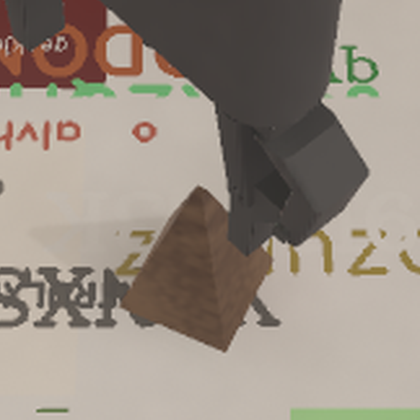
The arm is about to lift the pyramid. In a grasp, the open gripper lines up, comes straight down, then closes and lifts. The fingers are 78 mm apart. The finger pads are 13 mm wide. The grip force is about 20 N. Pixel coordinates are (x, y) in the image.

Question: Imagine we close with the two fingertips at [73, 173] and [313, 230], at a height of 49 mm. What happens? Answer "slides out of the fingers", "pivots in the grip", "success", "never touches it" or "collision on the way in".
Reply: success
